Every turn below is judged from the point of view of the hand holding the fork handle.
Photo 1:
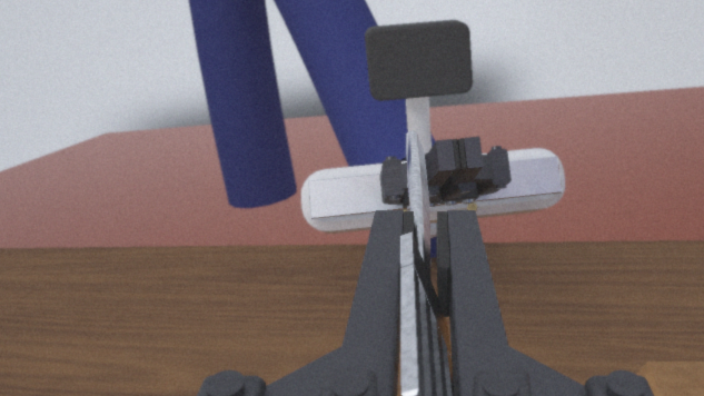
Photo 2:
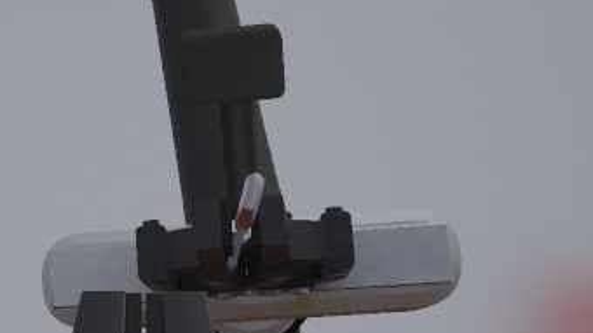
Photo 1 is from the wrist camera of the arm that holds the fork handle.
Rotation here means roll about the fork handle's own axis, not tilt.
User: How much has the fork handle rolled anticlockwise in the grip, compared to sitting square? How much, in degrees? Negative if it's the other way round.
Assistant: 19
